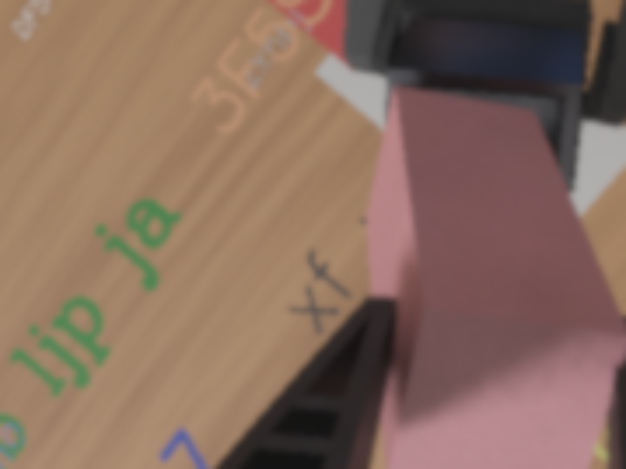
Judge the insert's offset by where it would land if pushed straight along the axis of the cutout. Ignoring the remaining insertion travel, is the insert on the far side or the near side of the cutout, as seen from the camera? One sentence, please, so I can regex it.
It is on the near side.

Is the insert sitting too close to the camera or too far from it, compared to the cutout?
Too close

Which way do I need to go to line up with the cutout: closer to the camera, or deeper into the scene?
Deeper into the scene.

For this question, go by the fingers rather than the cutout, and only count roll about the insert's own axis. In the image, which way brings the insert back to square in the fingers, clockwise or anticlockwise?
anticlockwise

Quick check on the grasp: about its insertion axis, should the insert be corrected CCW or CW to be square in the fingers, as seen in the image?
CCW

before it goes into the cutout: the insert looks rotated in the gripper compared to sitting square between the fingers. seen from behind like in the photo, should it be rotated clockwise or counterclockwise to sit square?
counterclockwise

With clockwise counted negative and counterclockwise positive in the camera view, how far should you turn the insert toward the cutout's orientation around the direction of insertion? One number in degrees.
+10°

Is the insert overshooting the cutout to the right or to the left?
left

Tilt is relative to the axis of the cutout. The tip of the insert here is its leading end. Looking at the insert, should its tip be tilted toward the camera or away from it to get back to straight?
toward

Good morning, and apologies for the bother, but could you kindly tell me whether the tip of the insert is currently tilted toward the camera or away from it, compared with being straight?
Away

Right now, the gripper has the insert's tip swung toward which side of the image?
Left

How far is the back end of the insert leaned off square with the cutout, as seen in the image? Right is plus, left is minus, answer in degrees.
10°
